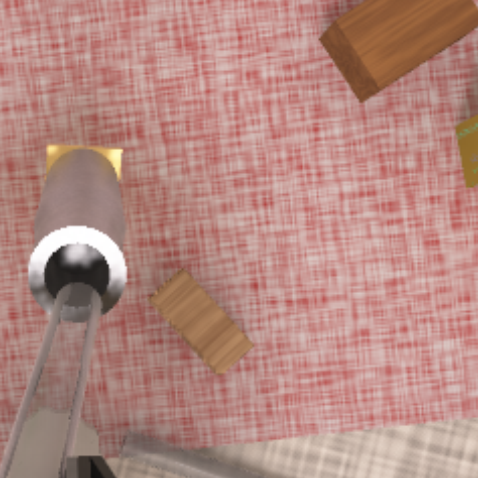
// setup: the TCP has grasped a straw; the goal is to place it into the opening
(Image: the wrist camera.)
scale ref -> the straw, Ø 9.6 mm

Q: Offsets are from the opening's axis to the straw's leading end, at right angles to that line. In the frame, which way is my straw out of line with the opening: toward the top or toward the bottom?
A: bottom
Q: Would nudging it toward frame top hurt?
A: No
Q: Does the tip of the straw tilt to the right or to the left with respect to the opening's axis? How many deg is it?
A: Right, 4 deg
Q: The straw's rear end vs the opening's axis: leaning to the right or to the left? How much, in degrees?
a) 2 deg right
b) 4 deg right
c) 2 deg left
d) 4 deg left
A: d
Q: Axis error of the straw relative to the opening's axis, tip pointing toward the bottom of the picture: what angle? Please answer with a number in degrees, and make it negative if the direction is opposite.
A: -3
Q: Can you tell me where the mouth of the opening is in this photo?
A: (76, 275)
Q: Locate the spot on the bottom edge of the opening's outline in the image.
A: (76, 307)
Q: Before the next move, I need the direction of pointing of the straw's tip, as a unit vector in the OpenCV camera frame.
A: [0.14, -0.33, 0.93]
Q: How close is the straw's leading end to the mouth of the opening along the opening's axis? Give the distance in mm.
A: Hard to tell when looking along the axis: roughly 0 to 21 mm. A look from the side would help.
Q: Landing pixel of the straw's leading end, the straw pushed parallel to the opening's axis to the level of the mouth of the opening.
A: (78, 303)
